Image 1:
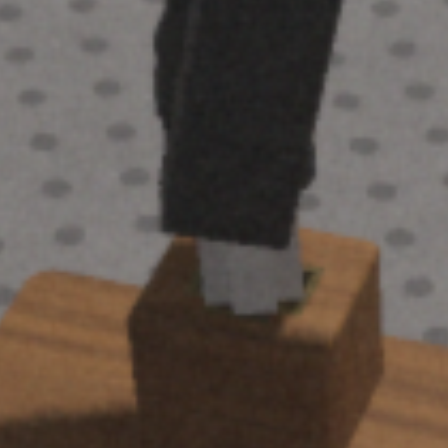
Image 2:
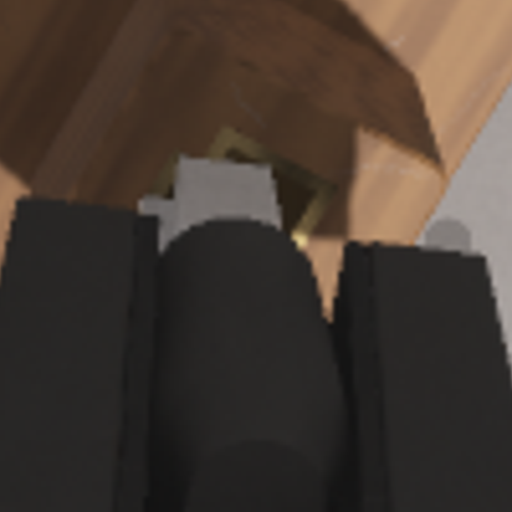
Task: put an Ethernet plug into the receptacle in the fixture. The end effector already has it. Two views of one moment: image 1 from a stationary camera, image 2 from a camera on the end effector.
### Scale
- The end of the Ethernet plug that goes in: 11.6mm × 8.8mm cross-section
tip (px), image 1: (253, 286)
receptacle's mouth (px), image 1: (254, 281)
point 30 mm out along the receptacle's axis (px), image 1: (237, 60)
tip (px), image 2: (213, 235)
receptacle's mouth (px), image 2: (231, 238)
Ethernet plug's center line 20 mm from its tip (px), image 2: (230, 369)
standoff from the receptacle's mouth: 0.3 mm
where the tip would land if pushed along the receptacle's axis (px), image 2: (213, 234)
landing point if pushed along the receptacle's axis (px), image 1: (253, 288)

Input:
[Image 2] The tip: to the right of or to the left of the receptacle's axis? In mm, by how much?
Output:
1.3 mm left

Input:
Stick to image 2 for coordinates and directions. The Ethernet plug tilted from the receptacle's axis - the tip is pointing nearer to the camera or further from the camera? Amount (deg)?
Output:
0 degrees

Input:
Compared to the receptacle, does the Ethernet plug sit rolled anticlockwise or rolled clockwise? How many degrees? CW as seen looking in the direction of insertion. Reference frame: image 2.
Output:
22 degrees anticlockwise

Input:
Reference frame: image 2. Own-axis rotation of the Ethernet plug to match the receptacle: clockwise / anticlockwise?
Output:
clockwise

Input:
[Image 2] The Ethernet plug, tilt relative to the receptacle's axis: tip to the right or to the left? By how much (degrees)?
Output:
2 degrees left

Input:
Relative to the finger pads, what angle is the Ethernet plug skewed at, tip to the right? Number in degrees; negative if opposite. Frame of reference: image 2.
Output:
-2

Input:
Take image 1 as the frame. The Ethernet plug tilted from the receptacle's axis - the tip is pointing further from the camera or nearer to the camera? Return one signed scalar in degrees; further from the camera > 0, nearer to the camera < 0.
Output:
-2

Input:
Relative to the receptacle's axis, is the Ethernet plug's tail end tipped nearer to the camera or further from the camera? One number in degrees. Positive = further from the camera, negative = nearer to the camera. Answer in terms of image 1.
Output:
2
